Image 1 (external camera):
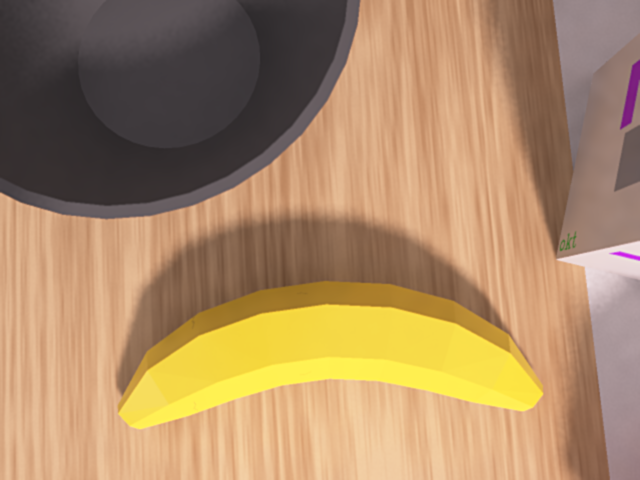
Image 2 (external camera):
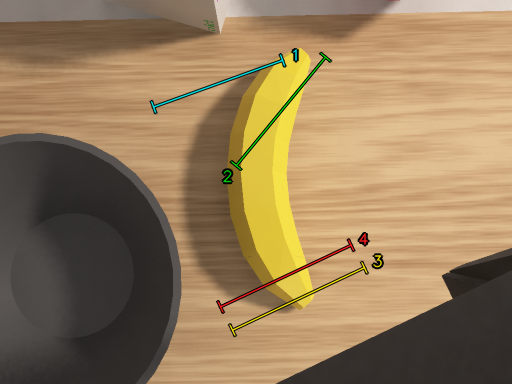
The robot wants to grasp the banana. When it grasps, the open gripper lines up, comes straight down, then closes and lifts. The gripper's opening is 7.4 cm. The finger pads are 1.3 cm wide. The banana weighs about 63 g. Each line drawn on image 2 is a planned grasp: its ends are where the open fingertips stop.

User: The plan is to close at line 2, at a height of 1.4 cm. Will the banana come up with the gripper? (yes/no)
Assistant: no
